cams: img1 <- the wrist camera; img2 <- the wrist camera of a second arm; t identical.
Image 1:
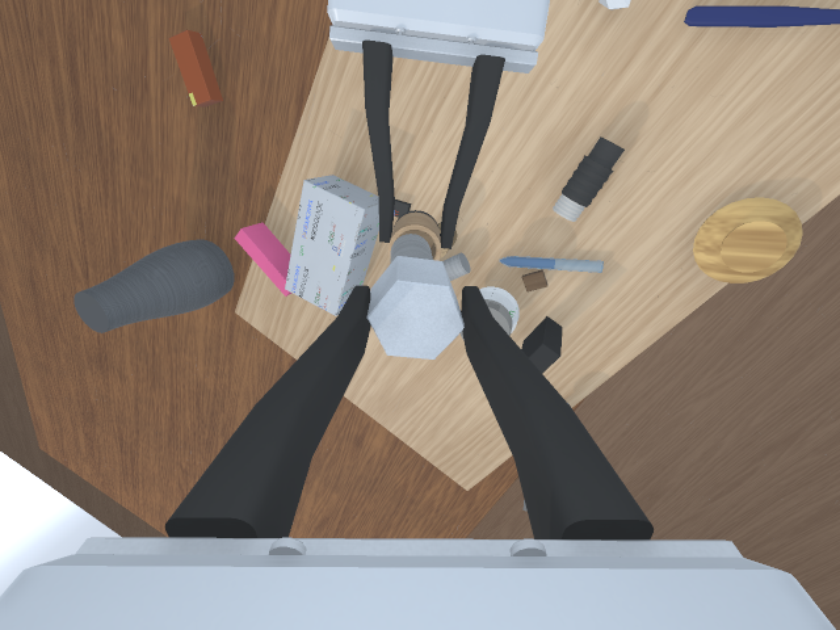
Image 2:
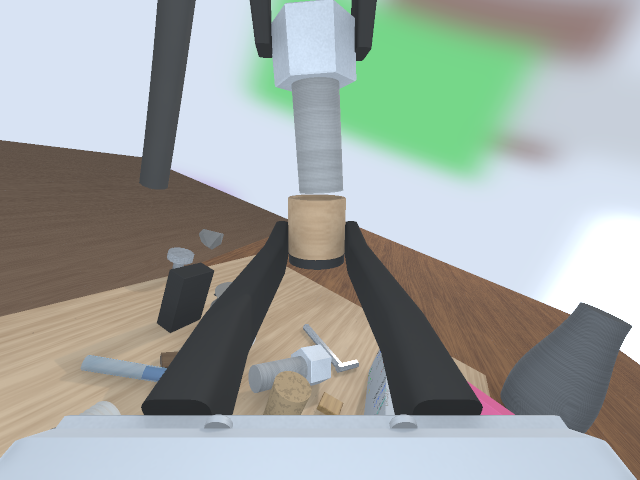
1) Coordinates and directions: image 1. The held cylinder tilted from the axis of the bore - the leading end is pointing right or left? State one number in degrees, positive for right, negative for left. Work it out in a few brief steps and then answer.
Leading end at [410, 253]
50 mm back along its center line: [414, 296]
If it were straight, that would be at [406, 295]
The difference has a component of 8.3 px right
At about 2.48 px/mm, that's 8.3 / 2.48 = 3.3 mm
Its rear end leans asin(3.3 / 50) = 4° that way, so its leading end points left
Answer: -4
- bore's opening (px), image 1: [414, 251]
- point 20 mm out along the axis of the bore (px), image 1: [413, 265]
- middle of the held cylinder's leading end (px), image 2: [321, 191]
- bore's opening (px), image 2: [316, 197]
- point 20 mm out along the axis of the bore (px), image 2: [317, 153]
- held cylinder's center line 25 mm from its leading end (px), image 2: [318, 136]
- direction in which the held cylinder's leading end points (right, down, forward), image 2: [0.06, 0.97, 0.24]
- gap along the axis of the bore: 2.7 mm
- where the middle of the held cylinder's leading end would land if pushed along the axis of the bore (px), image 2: [321, 197]
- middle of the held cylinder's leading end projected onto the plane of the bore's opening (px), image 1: [411, 251]
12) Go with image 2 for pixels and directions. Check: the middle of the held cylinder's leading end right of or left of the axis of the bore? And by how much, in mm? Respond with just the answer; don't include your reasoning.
2.0 mm right
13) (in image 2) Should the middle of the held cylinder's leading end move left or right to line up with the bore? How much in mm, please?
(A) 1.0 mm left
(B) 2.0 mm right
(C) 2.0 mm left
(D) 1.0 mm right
C
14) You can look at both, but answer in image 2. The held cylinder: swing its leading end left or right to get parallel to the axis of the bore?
left
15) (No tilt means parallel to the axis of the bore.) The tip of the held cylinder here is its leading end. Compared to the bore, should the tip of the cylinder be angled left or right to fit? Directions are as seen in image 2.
Left.
